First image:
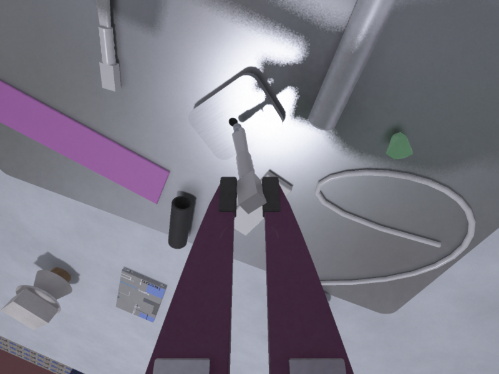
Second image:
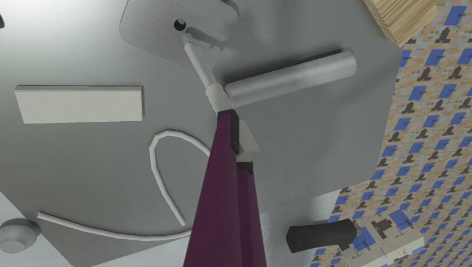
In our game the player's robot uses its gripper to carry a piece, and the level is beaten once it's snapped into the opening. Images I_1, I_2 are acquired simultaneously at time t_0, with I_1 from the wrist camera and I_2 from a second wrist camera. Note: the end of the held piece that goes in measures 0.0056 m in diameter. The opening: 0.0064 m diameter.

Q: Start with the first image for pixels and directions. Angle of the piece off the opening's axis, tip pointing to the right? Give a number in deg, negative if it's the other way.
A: -19
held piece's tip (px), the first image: (237, 127)
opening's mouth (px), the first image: (233, 122)
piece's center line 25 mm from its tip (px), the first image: (240, 144)
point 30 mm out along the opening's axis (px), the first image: (219, 142)
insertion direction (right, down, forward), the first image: [0.22, -0.58, 0.78]
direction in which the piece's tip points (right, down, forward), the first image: [-0.11, -0.57, 0.81]
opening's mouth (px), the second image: (180, 25)
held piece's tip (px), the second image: (186, 37)
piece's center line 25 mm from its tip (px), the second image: (202, 67)
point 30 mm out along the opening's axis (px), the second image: (187, 45)
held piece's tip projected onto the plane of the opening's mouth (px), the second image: (184, 32)
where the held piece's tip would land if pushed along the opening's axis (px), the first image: (240, 122)
